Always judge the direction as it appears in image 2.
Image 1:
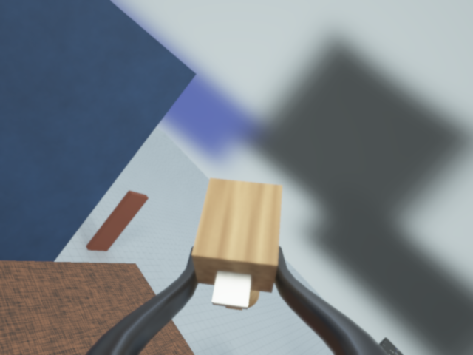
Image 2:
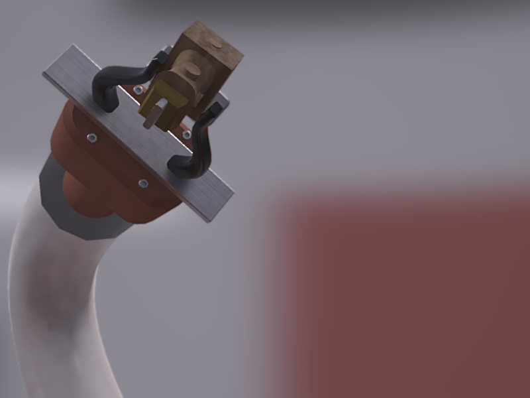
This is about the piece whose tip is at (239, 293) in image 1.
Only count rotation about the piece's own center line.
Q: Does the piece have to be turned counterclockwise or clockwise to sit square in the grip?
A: Clockwise
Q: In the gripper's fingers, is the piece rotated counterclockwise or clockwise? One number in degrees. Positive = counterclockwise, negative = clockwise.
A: 8
